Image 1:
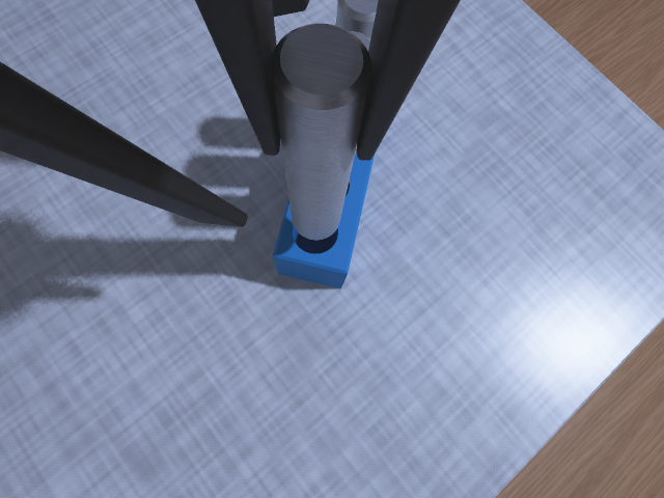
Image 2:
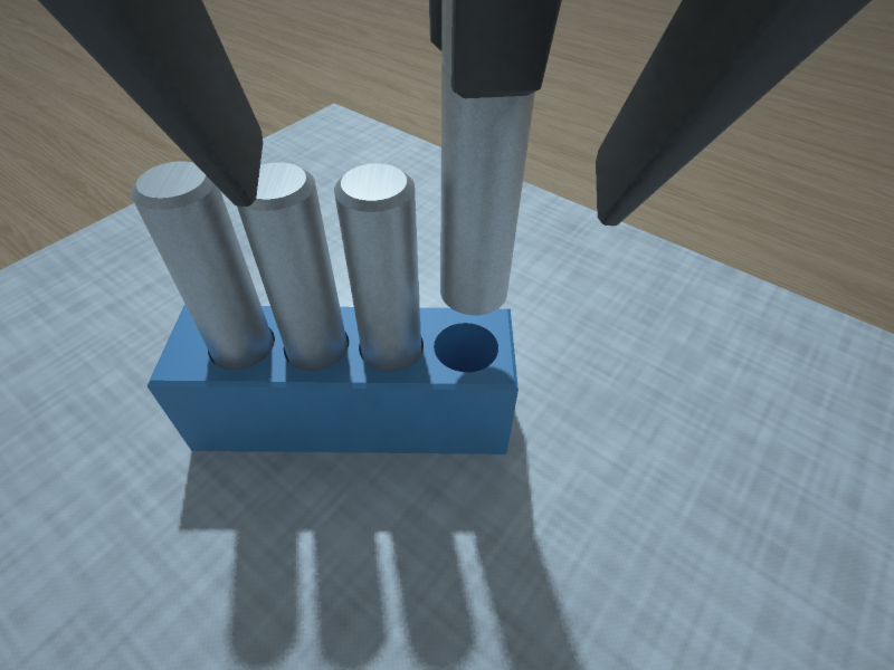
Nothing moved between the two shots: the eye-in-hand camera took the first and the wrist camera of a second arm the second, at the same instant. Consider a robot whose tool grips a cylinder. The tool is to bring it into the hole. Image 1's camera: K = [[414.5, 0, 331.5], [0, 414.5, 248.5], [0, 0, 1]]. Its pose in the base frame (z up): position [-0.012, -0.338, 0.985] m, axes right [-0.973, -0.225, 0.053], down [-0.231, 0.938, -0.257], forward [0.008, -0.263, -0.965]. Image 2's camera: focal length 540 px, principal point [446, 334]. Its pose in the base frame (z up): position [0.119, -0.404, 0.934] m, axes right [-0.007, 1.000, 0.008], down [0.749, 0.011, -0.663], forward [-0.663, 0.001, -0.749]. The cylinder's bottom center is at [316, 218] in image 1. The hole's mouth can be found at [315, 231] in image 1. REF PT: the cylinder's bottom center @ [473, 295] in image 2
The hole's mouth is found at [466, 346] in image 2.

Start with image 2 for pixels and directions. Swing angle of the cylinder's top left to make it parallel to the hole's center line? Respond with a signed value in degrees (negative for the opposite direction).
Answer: 0
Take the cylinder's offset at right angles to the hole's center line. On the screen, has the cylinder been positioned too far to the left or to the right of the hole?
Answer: It has been positioned too far to the right.
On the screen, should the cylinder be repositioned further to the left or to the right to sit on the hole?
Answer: It should be repositioned further to the left.
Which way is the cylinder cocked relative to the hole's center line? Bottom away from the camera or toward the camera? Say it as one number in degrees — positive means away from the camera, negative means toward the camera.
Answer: 0
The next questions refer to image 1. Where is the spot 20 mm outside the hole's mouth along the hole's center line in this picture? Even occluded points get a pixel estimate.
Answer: [316, 218]
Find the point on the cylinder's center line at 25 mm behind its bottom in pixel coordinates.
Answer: [316, 196]
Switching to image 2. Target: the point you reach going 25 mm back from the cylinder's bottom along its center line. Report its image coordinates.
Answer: [478, 230]
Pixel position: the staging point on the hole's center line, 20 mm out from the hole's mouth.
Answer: [468, 305]
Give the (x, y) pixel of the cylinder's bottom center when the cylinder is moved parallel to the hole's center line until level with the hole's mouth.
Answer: [470, 346]
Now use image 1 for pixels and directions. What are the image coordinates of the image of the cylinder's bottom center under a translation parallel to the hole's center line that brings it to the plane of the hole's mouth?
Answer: [315, 234]
